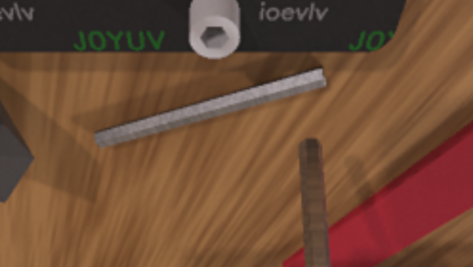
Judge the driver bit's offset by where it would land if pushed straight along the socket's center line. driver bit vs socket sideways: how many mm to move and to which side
17 mm, left
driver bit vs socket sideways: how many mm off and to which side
17 mm, right
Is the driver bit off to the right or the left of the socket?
It's off to the right.
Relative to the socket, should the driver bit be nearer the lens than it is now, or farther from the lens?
Nearer
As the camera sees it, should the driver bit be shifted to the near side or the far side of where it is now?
the near side
